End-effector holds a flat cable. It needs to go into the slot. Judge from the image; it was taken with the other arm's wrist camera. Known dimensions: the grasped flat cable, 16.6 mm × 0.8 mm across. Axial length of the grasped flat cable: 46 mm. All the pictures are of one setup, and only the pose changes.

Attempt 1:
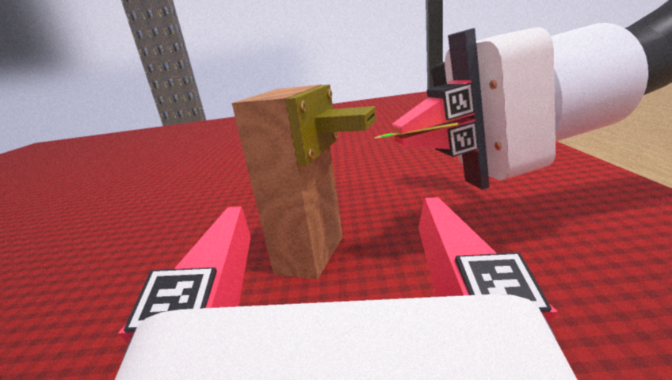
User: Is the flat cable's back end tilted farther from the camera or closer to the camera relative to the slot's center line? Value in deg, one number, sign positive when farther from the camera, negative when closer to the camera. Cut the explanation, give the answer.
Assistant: -3.1

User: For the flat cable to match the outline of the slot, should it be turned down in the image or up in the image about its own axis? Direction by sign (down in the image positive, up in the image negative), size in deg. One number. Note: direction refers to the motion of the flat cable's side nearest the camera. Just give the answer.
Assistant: +10.7

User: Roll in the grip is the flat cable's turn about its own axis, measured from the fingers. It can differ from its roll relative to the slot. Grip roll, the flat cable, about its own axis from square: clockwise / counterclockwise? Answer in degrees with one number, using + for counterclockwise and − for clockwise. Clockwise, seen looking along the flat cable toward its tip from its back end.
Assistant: -10.7

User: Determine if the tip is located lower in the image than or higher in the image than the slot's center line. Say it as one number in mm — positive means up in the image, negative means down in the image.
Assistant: -11.4

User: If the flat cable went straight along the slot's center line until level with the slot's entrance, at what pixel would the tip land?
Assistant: [374, 136]

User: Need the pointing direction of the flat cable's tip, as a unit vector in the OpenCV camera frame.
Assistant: [-0.91, 0.08, 0.42]

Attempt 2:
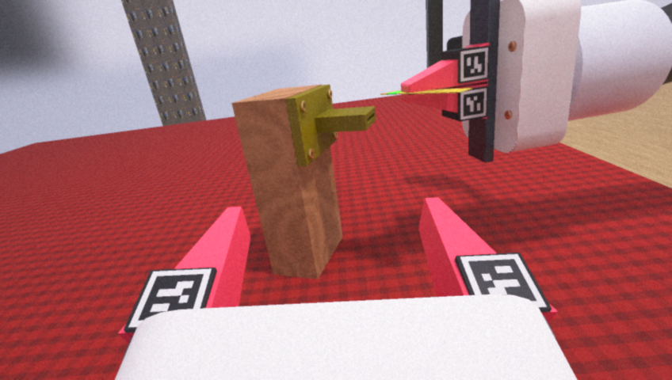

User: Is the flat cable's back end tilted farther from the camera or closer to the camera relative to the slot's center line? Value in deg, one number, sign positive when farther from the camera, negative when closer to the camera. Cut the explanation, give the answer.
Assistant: -20.5

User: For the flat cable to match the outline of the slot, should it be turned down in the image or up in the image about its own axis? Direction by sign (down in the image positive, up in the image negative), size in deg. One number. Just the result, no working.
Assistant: +3.5

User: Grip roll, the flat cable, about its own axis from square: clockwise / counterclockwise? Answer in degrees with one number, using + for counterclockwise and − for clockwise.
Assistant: -2.7

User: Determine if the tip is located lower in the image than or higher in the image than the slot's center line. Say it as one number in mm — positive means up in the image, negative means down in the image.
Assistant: +13.7

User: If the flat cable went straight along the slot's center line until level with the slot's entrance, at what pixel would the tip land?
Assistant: [372, 93]

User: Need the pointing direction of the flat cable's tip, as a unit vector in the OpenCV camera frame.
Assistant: [-0.76, -0.16, 0.63]
